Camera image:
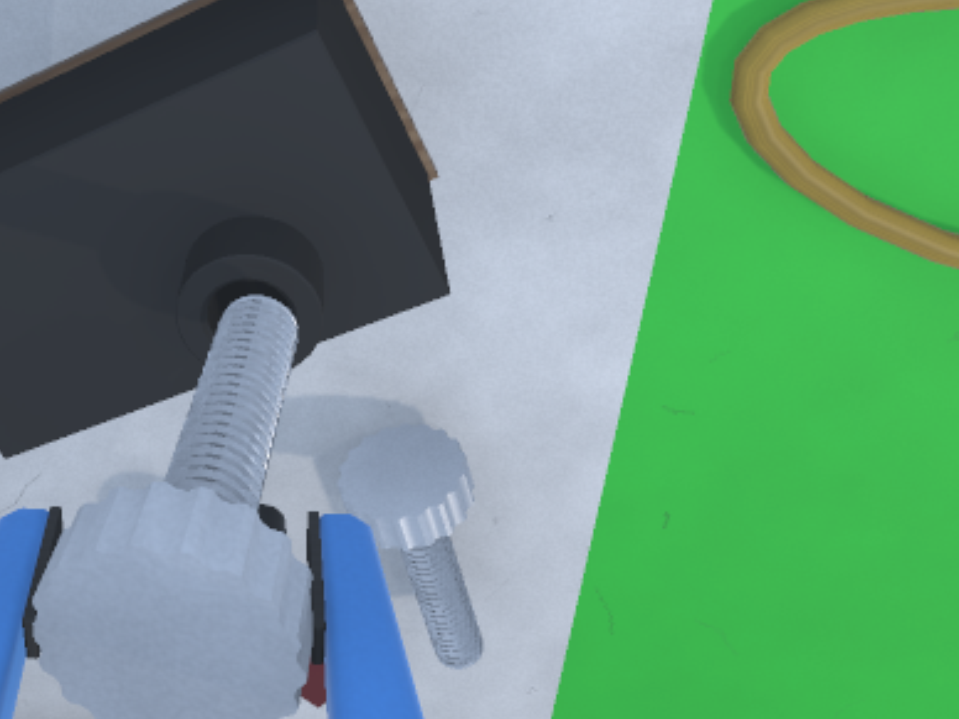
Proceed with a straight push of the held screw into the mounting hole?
No. Tilt the held screw's rear end 6° right, pivoting on its tip. Shift the held screw 1.8 mm left and 2.6 mm farther from the camera. Then guide it straight in.

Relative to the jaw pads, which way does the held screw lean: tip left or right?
right

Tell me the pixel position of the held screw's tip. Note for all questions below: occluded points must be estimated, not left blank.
[260, 326]

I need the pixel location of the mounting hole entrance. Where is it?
[248, 319]

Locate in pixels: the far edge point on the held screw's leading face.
[256, 357]

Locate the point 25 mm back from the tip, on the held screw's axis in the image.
[227, 440]

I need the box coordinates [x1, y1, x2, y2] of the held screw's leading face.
[222, 294, 298, 358]

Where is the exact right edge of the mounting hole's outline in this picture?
[291, 324]

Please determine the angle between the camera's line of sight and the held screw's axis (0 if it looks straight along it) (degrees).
36

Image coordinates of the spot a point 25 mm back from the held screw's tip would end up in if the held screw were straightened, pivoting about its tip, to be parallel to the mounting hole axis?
[248, 442]
